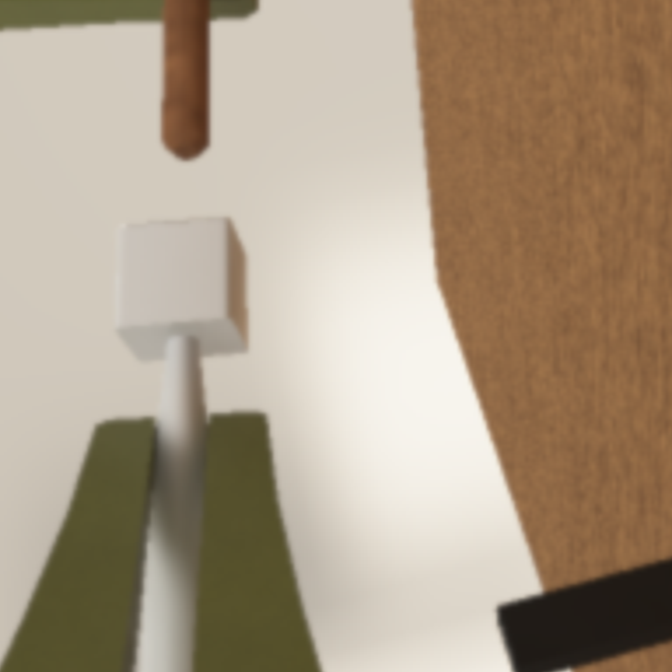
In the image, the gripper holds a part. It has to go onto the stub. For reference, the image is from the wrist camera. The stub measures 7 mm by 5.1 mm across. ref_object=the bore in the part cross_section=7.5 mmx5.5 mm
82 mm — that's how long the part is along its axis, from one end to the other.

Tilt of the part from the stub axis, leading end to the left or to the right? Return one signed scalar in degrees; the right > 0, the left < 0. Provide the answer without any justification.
0
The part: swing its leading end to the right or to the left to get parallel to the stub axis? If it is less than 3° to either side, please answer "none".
none
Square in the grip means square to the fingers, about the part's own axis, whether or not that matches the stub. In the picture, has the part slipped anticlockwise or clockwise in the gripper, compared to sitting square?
anticlockwise
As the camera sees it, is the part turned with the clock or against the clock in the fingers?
against
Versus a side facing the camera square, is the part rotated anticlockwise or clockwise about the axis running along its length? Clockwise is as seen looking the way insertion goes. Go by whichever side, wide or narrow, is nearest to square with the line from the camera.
anticlockwise
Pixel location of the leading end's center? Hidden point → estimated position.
(184, 240)
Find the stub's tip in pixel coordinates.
(185, 153)
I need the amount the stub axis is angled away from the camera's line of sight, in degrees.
68°
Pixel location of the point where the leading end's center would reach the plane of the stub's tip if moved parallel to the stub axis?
(185, 152)
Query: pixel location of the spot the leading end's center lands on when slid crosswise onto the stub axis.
(184, 241)
